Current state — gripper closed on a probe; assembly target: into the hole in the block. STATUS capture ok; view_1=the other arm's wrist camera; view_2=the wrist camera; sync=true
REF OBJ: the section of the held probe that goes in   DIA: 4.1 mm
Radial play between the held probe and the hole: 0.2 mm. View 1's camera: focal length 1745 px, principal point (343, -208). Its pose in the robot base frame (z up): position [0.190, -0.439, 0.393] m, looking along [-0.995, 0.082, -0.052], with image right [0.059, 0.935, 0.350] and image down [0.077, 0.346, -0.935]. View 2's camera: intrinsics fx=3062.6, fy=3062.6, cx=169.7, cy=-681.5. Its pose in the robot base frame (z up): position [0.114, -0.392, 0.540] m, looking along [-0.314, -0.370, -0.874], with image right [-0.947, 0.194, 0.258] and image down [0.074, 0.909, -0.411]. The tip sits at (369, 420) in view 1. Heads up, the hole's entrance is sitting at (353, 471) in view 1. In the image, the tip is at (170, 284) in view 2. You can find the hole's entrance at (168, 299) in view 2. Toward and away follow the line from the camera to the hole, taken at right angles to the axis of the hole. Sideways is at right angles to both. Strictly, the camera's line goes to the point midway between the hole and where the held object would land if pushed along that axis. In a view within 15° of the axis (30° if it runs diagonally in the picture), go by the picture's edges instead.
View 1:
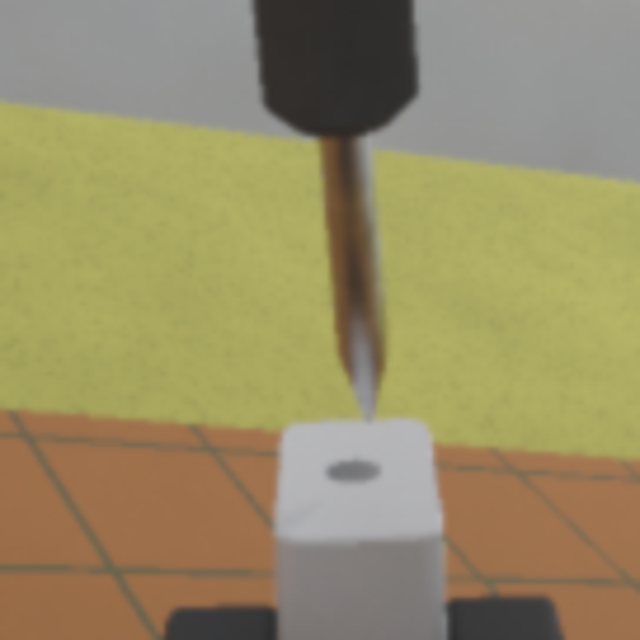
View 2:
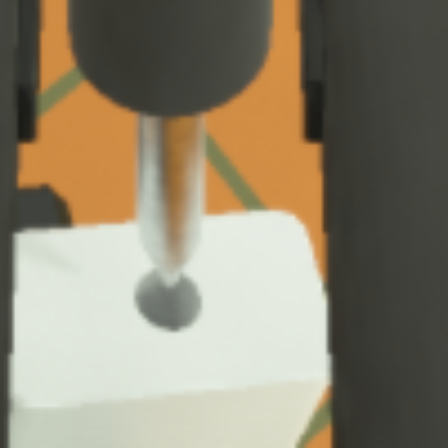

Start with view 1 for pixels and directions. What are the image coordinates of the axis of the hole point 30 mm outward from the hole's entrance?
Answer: (341, 96)
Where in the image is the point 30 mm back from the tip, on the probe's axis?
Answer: (338, 66)
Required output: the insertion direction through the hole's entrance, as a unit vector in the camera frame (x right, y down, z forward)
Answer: [0.03, 1.00, 0.01]
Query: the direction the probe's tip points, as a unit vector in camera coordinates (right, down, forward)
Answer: [0.08, 0.97, 0.24]
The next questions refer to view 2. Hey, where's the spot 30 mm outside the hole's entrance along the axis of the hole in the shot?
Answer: (283, 38)
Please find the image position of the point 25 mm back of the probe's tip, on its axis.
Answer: (170, 59)
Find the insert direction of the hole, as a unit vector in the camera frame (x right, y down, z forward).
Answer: [-0.23, 0.73, 0.65]
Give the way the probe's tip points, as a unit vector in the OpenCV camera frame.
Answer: [0.00, 0.74, 0.67]
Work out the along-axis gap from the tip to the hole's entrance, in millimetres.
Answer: 4.5 mm
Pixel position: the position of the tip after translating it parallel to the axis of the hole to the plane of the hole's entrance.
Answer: (154, 320)
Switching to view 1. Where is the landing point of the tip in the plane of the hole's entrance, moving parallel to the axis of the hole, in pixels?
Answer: (371, 477)
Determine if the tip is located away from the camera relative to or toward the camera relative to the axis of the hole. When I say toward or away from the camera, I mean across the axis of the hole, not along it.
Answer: toward
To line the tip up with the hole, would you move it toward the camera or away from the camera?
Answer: away
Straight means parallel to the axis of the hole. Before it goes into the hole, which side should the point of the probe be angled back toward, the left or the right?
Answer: It should be angled back toward the left.
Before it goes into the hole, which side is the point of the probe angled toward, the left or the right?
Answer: It's angled toward the right.
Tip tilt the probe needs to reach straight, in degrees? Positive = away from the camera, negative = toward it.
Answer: -13.0°
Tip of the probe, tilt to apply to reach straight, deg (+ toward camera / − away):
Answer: 13.0°
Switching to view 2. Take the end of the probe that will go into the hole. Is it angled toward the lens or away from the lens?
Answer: Away from the lens
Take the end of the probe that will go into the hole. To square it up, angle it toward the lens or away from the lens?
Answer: Toward the lens
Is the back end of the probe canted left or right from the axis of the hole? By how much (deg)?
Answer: left, 12.3°
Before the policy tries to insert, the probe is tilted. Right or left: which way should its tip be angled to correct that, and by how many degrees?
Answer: Left, 12.3 degrees
